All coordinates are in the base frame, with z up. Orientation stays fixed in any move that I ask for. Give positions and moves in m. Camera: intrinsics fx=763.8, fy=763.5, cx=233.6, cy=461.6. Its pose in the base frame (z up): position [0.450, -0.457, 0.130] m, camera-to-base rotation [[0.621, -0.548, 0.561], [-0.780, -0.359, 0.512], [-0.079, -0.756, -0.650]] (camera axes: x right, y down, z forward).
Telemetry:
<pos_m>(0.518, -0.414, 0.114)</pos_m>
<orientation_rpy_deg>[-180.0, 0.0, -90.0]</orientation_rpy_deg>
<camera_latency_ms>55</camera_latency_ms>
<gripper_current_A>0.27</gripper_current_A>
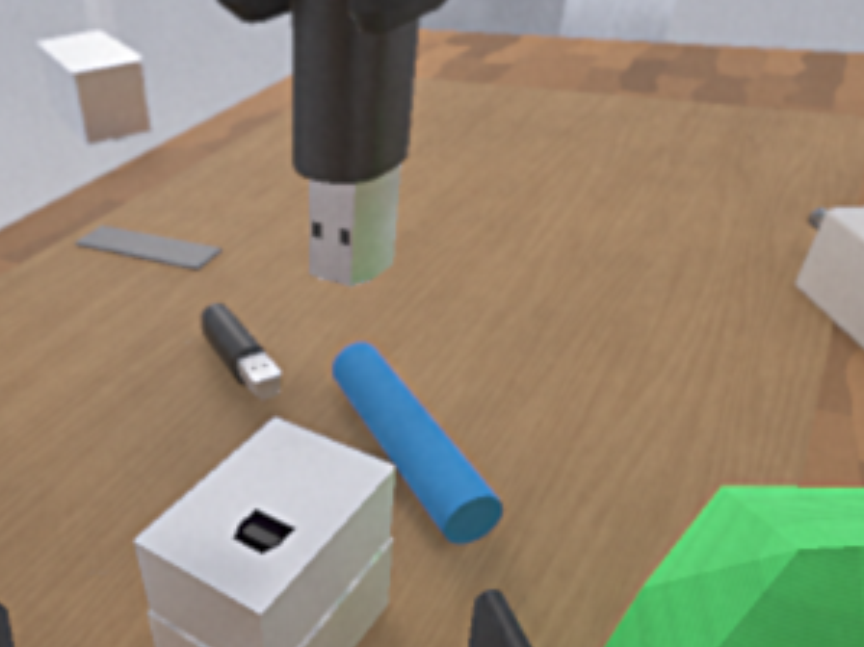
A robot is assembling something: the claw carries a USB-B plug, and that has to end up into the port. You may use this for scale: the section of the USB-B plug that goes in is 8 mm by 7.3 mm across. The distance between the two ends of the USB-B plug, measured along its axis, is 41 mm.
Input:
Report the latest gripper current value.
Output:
0.27 A
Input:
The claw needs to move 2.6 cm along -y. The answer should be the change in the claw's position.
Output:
(0.000, -0.026, 0.000)
